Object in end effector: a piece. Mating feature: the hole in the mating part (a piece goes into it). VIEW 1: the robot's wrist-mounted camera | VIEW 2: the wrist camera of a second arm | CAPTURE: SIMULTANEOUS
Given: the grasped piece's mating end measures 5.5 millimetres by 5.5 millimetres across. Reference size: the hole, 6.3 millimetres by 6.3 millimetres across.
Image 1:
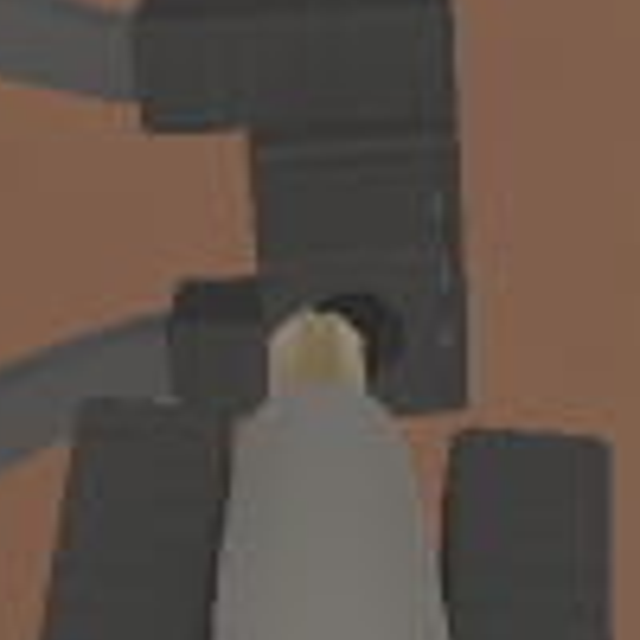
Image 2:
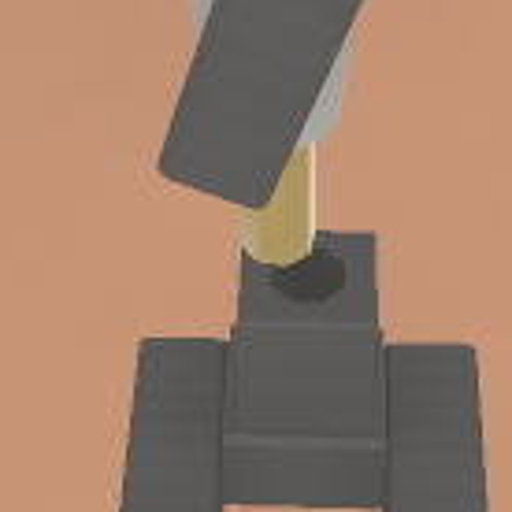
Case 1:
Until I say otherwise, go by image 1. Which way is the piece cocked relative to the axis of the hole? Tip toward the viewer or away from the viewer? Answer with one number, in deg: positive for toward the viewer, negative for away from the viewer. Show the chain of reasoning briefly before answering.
If it were straight, the piece would be seen about 30° from end-on
It's seen about 28° from end-on
Its back end leans 30 - 28 = 2° toward the viewer, so its tip points away from the viewer
Final answer: -2
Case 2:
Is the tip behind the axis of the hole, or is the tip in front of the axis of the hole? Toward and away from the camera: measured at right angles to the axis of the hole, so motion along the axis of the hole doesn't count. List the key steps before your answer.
Image 1: tip at (316, 348), hole at (356, 335)
Image 2: tip at (278, 242), hole at (308, 274)
Let g be the gap along the axis, d the offset away from image 1's camera, and s the offset to the right in image 1
s ≈ -2.5 mm
In image 1 it looks 0.9 mm out along the axis: 0.49 g + 0.87 d + 0.01 s = 0.9
In image 2 it looks 2.5 mm out along the axis: 0.71 g - 0.07 d + 0.7 s = 2.5
Solving: g = 5.8 mm, d = -2.2 mm
Final answer: in front
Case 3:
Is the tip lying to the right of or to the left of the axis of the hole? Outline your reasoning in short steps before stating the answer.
Tip at (316, 348), hole at (356, 335)
Gap along the axis ≈ 5.8 mm
Pushed straight in, it lands at (318, 304)
Its miss has a component of 38.6 px to the left
Scale that way ≈ 15.37 px/mm
Offset = 38.6 / 15.37 = 2.5 mm
Final answer: left
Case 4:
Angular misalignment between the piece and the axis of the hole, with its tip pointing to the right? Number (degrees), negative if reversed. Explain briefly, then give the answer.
Tip at (316, 348)
20 mm back along its center line: (324, 519)
If it were straight, that would be at (306, 525)
The difference has a component of 17.7 px to the right
At about 17.87 px/mm, that's 17.7 / 17.87 = 1.0 mm
Its back end leans asin(1.0 / 20) = 3° that way, so its tip points to the left
Final answer: -3
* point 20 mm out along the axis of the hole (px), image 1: (351, 503)
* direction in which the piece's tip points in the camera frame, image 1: [0.03, -0.52, 0.85]
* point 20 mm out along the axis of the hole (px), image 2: (313, 81)
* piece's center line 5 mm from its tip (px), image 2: (277, 193)
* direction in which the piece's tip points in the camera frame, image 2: [0.06, 0.69, 0.73]
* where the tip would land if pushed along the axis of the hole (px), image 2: (278, 293)
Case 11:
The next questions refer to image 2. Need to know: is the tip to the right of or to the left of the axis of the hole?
left
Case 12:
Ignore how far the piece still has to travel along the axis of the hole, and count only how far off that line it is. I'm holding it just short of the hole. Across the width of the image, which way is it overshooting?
To the left.
